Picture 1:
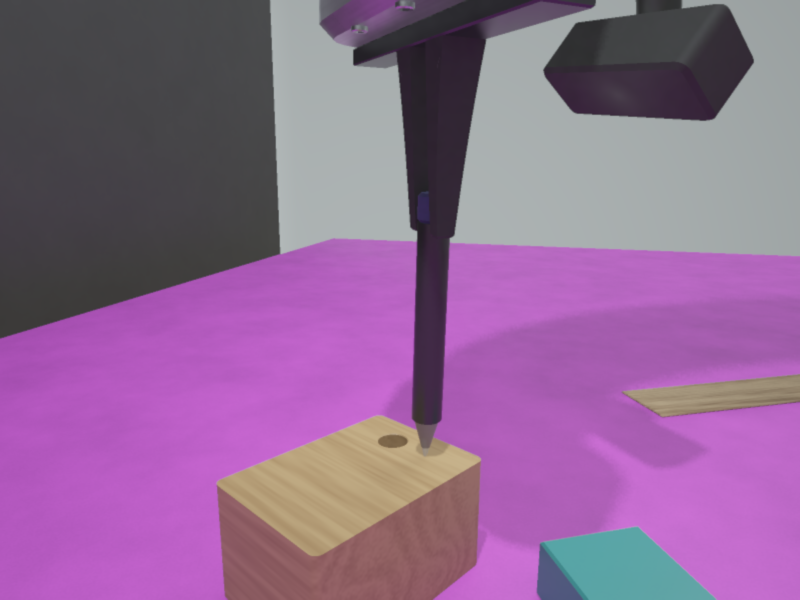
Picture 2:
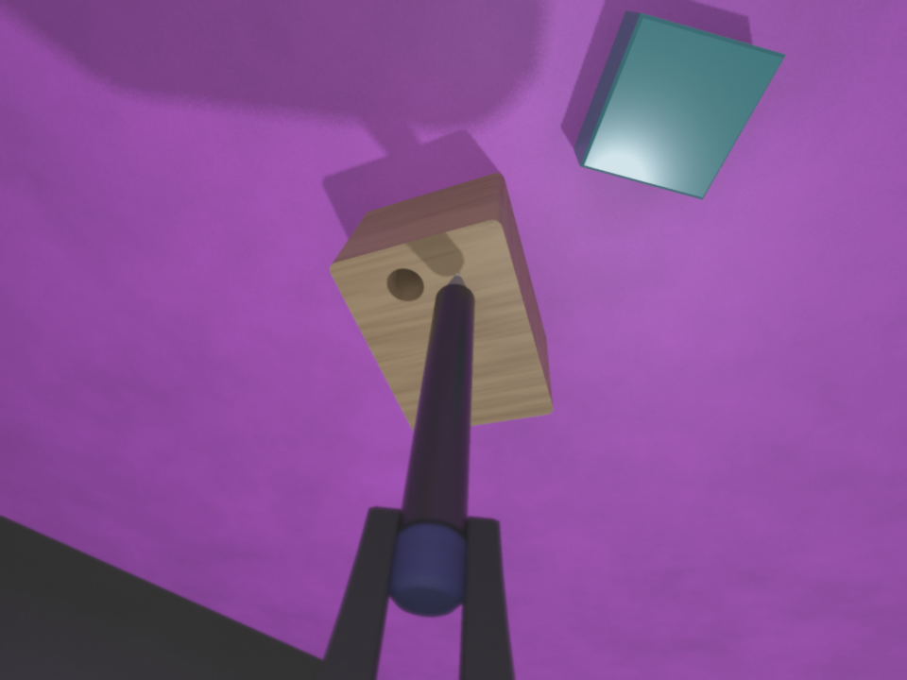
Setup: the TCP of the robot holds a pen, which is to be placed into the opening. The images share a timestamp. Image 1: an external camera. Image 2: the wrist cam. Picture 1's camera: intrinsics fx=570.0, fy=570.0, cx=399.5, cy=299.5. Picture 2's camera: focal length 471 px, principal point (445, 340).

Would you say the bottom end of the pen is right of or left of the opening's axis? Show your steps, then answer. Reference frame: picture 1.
Leading end at (425, 455), opening at (392, 440)
Gap along the axis ≈ 0.2 mm
Pushed straight in, it lands at (425, 456)
Its miss has a component of 32.6 px right
Scale that way ≈ 2.8 px/mm
Offset = 32.6 / 2.8 = 11.6 mm
=> Right

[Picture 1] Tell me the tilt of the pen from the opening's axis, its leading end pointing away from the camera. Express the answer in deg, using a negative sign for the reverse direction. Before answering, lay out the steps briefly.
If it were straight, the pen would be seen about 62° from end-on
It's seen about 59° from end-on
Its back end leans 62 - 59 = 3° towards the camera, so its leading end points away from the camera
=> 3

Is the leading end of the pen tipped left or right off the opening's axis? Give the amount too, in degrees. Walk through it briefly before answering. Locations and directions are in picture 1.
Leading end at (425, 455)
50 mm back along its center line: (430, 318)
If it were straight, that would be at (427, 316)
The difference has a component of 2.6 px right
At about 3.07 px/mm, that's 2.6 / 3.07 = 0.8 mm
Its back end leans asin(0.8 / 50) = 1° that way, so its leading end points left
=> 1 deg left

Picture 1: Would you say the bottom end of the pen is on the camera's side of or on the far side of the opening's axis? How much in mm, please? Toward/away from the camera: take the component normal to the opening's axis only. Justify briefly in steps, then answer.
Picture 1: leading end at (425, 455), opening at (392, 440)
Picture 2: leading end at (457, 274), opening at (405, 285)
Let g be the gap along the axis, d the offset away from picture 1's camera, and s the offset to the right in picture 1
s ≈ 11.6 mm
In picture 1 it looks -5.1 mm out along the axis: 0.89 g + 0.45 d - 0.01 s = -5.1
In picture 2 it looks 12.8 mm across the axis (right is positive): -0.99 d + 0.13 s = 12.8
Solving: g = 0.2 mm, d = -11.4 mm
=> 11.4 mm to the camera's side
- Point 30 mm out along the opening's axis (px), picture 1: (393, 362)
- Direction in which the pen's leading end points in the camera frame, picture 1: [-0.02, 0.96, 0.27]
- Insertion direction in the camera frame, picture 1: [-0.01, 0.98, 0.22]
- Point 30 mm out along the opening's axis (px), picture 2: (382, 346)
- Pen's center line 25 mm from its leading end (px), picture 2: (452, 323)
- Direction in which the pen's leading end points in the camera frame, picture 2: [0.07, -0.60, 0.80]
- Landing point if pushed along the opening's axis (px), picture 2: (457, 274)
